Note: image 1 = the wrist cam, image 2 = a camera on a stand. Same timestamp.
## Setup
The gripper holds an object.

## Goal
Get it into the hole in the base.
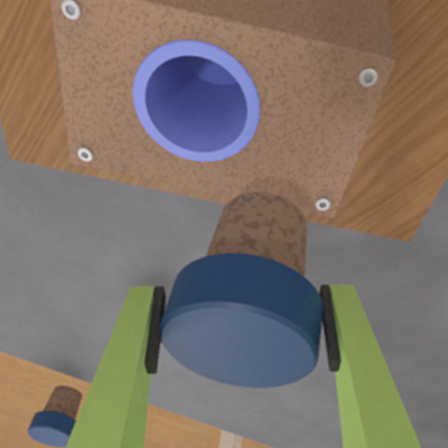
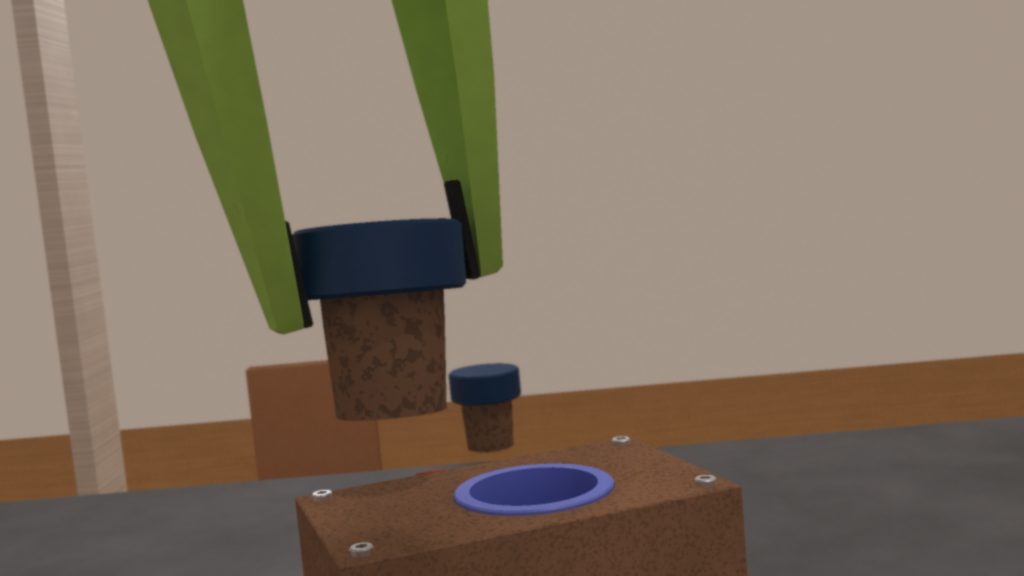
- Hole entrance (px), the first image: [196, 107]
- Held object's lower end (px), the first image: [263, 224]
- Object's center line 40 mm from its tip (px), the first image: [239, 340]
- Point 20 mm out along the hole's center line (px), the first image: [181, 148]
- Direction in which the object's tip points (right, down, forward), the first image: [0.15, -0.79, 0.59]
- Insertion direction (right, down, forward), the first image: [0.10, -0.75, 0.65]
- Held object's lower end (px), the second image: [391, 412]
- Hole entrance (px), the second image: [533, 485]
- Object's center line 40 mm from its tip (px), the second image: [377, 240]
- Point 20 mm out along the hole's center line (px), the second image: [525, 397]
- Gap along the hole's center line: 17 mm
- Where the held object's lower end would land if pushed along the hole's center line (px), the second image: [398, 481]
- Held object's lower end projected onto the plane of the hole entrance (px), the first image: [268, 190]
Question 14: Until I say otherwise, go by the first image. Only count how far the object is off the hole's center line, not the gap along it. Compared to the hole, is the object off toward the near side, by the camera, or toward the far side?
Toward the far side, 21 mm.
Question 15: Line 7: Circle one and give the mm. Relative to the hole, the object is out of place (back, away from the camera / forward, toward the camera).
Back, away from the camera, 21 mm
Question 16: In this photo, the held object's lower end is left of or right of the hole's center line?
Right
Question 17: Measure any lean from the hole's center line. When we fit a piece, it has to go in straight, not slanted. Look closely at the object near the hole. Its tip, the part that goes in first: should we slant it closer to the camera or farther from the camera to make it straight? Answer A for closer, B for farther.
B
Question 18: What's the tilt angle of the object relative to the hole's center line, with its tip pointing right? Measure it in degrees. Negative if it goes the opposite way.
2
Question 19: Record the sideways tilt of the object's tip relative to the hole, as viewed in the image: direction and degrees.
Right, 2°
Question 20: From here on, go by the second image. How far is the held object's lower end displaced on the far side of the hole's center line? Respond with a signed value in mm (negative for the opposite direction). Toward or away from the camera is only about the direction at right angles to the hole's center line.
15
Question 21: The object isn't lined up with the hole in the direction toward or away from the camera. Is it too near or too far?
Too far
